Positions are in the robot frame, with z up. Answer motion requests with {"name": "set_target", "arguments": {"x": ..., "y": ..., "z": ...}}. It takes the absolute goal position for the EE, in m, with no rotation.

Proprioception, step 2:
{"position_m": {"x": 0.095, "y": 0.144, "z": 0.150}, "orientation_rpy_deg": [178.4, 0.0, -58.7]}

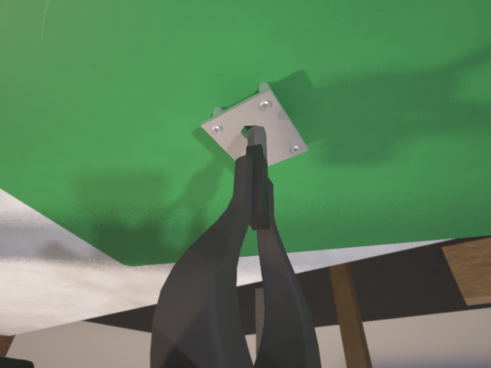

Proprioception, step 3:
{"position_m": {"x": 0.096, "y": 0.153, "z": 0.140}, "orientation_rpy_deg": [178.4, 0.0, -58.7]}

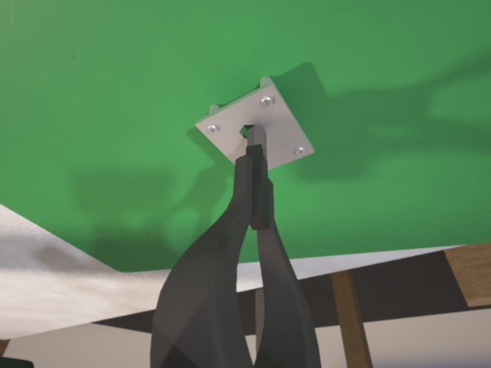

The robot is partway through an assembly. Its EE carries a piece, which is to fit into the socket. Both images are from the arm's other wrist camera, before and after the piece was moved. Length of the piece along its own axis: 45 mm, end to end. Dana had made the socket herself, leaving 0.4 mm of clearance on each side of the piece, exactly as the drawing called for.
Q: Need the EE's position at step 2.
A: {"x": 0.095, "y": 0.144, "z": 0.150}
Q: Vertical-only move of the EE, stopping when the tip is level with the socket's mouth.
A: {"name": "set_target", "arguments": {"x": 0.096, "y": 0.153, "z": 0.140}}
